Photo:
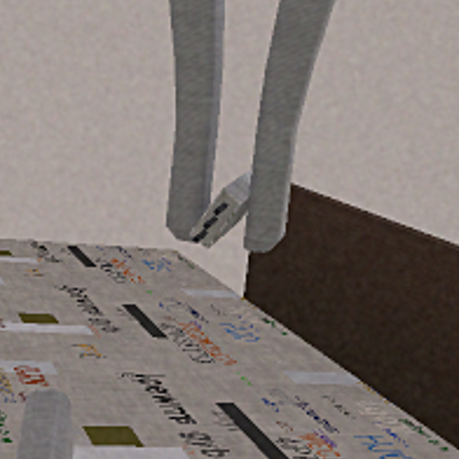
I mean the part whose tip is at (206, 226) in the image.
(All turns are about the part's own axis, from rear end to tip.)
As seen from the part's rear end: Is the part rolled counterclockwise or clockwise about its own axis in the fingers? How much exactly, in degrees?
counterclockwise, 30°
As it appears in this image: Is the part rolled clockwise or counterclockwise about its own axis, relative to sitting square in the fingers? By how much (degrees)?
clockwise, 30°
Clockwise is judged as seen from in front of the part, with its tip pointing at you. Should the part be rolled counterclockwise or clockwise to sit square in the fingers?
counterclockwise
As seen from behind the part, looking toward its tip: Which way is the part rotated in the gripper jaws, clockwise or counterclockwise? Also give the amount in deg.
counterclockwise, 30°
